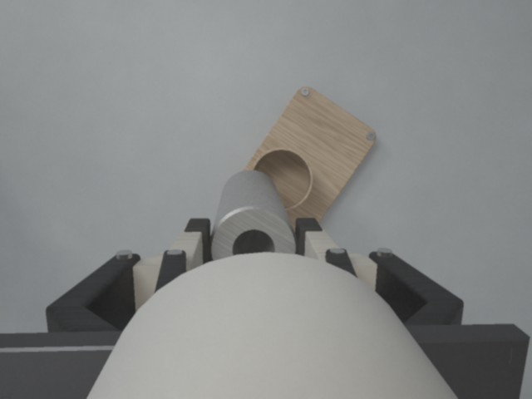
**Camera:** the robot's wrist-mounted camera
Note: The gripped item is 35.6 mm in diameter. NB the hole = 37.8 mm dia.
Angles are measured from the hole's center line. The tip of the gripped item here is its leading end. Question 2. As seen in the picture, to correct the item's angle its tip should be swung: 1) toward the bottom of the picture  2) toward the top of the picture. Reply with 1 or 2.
1
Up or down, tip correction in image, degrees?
Down 12°
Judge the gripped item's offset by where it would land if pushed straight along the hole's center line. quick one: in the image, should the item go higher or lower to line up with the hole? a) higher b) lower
a
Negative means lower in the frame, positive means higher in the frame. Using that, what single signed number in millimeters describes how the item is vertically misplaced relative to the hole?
-12.0 mm
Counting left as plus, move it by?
-19.6 mm
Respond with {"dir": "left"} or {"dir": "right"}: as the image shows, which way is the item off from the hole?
{"dir": "left"}
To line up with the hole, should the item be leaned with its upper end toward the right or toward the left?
Its upper end should be leaned toward the left.
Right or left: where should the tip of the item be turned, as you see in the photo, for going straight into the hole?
right
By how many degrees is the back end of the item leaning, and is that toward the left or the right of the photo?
6°, toward the right.
